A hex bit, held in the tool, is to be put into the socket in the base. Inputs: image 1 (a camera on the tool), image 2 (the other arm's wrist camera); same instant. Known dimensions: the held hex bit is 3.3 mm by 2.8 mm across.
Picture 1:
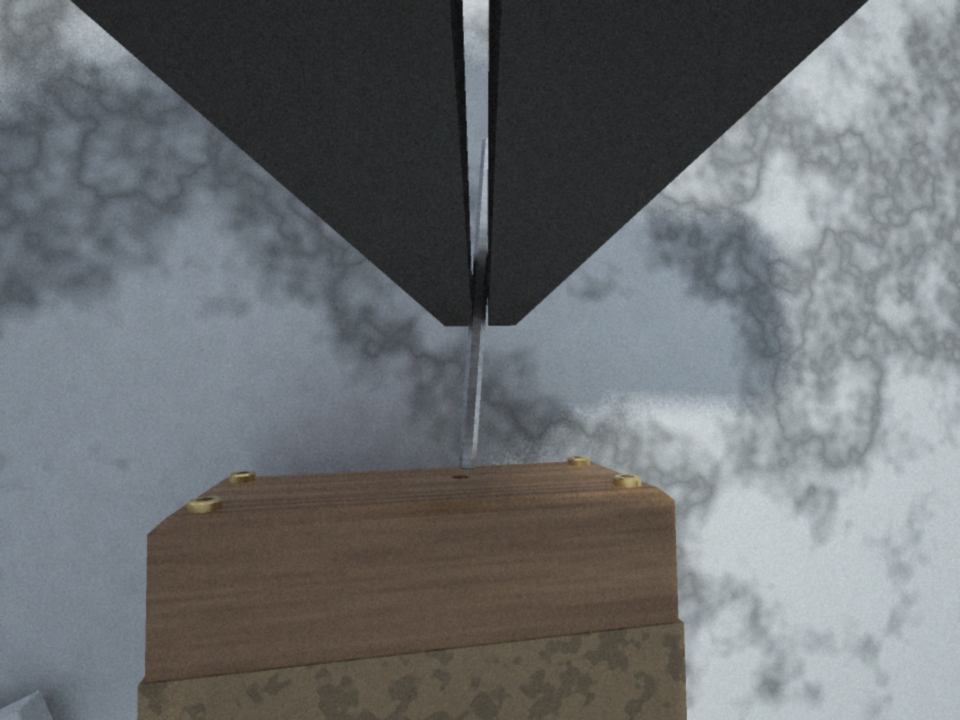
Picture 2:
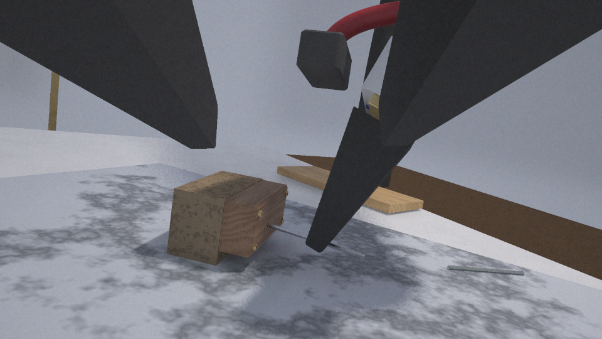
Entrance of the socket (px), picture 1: [460, 477]
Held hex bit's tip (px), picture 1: [466, 468]
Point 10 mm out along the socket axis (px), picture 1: [459, 423]
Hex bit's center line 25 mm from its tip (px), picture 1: [476, 337]
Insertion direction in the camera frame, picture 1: [0.01, 1.00, -0.05]
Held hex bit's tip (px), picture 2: [269, 225]
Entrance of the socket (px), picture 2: [268, 224]
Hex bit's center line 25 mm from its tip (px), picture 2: [304, 236]
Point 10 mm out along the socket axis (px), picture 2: [282, 228]
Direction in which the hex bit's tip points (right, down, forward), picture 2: [-0.92, -0.27, 0.27]
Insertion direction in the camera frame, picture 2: [-0.96, -0.19, 0.19]
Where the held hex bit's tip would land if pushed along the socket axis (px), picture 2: [267, 224]
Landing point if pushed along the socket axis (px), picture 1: [466, 477]
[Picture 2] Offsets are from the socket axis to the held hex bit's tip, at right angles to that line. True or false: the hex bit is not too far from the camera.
True
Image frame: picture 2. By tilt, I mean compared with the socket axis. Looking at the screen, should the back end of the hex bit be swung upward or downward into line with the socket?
upward
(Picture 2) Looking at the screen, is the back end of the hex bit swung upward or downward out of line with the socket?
downward
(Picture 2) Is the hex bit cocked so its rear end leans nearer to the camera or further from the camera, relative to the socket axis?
Nearer
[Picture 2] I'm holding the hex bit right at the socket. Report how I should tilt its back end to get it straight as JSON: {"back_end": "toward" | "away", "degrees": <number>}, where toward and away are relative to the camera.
{"back_end": "away", "degrees": 4}
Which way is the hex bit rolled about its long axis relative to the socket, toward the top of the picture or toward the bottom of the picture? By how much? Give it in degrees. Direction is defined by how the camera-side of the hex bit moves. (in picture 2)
Can't tell exactly from this view: somewhere between 36° up and 12° down. I'd look again from closer, or from another side.
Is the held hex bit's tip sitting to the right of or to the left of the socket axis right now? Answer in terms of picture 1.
Right
